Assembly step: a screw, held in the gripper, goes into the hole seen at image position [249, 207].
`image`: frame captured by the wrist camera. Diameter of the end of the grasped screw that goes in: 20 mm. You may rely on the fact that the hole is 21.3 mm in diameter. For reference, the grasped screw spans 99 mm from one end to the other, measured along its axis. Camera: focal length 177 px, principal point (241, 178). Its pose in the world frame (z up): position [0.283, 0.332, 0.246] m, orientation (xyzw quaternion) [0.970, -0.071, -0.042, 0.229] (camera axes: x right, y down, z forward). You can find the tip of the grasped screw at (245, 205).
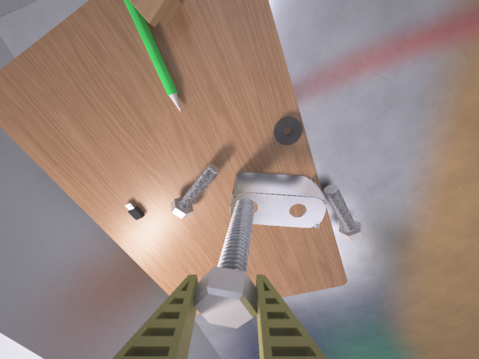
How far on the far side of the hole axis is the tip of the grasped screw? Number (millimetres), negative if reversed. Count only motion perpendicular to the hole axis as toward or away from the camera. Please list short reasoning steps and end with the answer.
Leading end at (245, 205), hole at (249, 207)
Gap along the axis ≈ 35.5 mm
Pushed straight in, it lands at (246, 187)
Its miss has a component of 19.2 px towards the camera
Scale that way ≈ 0.68 px/mm
Offset = 19.2 / 0.68 = 28.2 mm
Answer: -28.2
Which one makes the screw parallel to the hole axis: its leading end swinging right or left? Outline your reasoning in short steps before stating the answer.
Leading end at (245, 205)
50 mm back along its center line: (237, 241)
If it were straight, that would be at (243, 243)
The difference has a component of 5.7 px left
At about 1.29 px/mm, that's 5.7 / 1.29 = 4.4 mm
Its back end leans asin(4.4 / 50) = 5° that way, so its leading end points right
Answer: Left
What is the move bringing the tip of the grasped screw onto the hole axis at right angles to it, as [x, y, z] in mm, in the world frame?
[0.5, -28.7, 0.0]
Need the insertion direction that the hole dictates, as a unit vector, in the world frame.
[0.00, 0.00, -1.00]
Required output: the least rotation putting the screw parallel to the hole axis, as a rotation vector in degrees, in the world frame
[2, 5, 0]
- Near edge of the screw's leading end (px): (245, 197)
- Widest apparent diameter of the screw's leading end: 18 px
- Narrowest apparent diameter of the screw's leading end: 15 px
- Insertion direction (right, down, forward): [0.05, -0.45, 0.89]
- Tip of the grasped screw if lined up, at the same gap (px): (249, 226)
